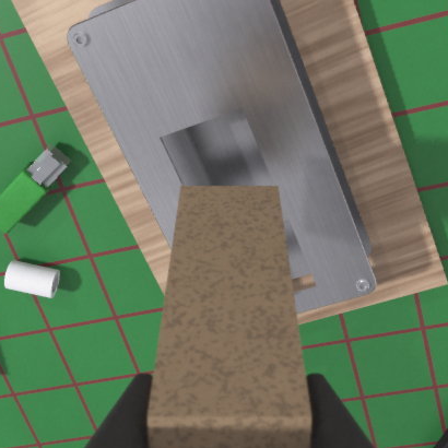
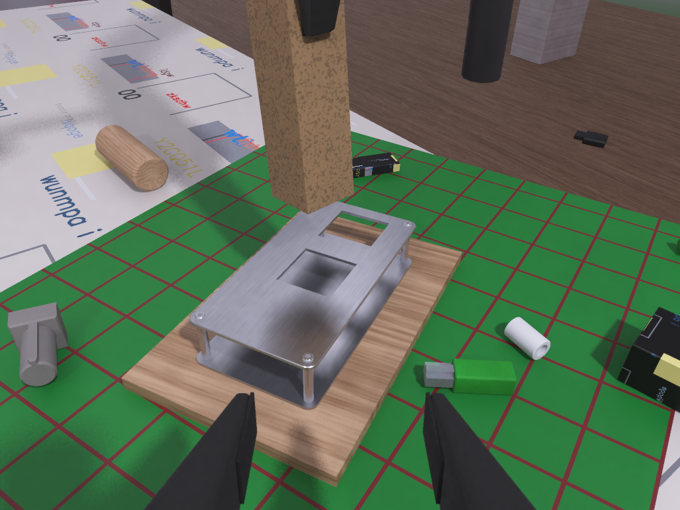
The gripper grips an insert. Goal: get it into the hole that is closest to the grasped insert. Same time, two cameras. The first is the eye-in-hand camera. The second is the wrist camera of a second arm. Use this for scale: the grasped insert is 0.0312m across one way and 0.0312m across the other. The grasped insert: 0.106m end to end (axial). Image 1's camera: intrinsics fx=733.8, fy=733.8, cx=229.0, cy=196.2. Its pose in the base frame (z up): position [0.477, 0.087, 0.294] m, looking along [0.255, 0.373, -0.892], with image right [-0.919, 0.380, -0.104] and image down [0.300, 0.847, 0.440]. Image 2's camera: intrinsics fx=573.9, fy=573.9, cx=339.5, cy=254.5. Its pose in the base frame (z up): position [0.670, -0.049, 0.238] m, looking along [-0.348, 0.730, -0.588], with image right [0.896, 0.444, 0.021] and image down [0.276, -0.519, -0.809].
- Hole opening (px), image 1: (217, 162)
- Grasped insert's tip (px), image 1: (229, 228)
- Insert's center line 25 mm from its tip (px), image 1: (229, 268)
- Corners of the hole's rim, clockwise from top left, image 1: (159, 137), (241, 107), (274, 186), (194, 212)
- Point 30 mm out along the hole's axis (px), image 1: (207, 196)
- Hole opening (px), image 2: (317, 271)
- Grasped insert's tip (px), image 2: (312, 194)
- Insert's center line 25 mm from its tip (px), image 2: (308, 150)
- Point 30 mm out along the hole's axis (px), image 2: (317, 227)
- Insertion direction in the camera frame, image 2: [-0.02, 0.81, 0.59]
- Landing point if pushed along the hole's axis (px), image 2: (313, 261)
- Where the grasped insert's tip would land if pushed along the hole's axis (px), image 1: (241, 173)
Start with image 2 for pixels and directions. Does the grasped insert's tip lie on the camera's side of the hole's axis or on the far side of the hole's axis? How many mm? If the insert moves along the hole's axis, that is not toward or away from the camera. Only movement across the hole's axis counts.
10.0 mm to the far side
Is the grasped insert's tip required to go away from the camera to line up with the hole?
No
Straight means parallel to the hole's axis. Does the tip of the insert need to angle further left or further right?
Further left
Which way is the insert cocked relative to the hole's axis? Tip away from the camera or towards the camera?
Towards
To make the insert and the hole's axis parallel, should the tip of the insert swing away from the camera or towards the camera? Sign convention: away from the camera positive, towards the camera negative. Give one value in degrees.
4.1
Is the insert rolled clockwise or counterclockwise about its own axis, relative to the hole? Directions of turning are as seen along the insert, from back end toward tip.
Clockwise
